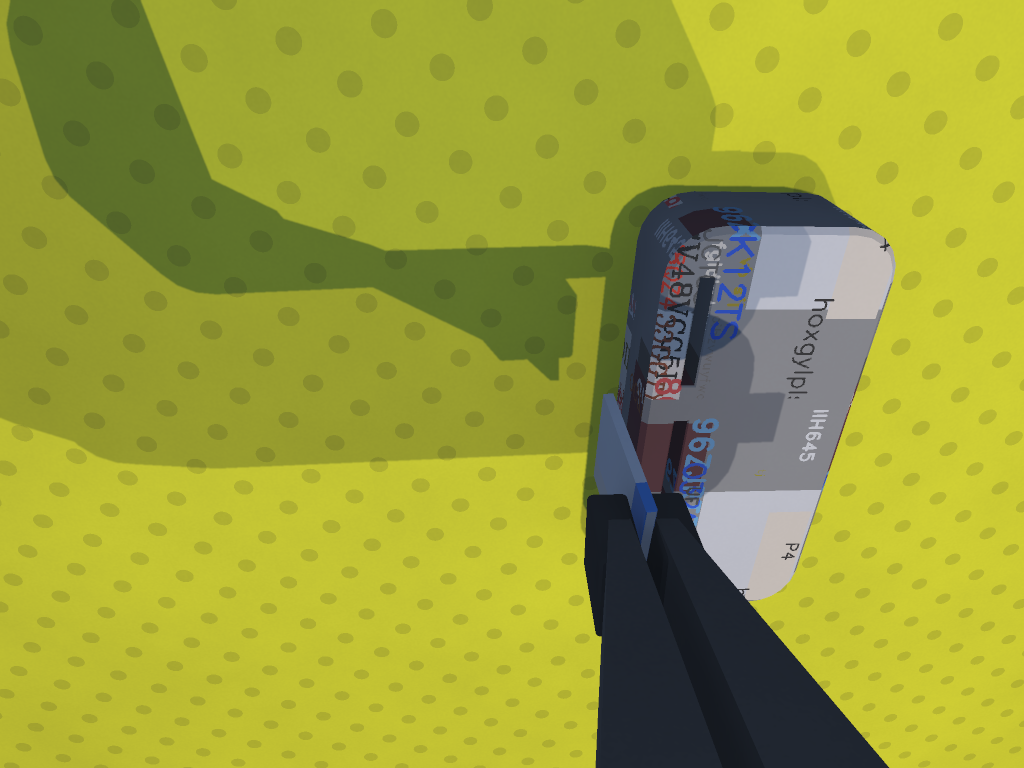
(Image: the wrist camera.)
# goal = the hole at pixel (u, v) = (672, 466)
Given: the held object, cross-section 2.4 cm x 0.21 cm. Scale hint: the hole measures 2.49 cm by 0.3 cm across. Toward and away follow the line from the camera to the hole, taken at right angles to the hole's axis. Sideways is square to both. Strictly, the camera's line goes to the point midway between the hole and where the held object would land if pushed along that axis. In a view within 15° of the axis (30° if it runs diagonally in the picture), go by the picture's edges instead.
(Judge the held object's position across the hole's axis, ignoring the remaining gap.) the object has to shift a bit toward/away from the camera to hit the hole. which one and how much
away, 17.8 mm
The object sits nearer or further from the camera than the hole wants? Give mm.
Nearer, 17.8 mm.
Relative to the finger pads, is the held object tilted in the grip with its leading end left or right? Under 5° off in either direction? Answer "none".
left
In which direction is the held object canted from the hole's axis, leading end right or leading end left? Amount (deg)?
left, 0.9°
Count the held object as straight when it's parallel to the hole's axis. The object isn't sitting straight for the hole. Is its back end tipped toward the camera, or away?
Away
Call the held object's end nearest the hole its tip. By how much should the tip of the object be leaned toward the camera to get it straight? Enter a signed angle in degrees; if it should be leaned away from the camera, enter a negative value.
-8.6°
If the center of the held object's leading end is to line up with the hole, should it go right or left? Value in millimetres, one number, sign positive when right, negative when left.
12.3
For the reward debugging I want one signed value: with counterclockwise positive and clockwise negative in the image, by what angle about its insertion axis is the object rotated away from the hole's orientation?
2.0°
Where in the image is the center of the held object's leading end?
(602, 435)
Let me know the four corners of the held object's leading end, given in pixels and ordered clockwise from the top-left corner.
(603, 393), (613, 392), (602, 473), (593, 474)
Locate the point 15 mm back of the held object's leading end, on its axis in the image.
(620, 486)
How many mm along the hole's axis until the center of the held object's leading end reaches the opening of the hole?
3.6 mm
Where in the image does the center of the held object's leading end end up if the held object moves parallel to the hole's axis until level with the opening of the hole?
(599, 426)
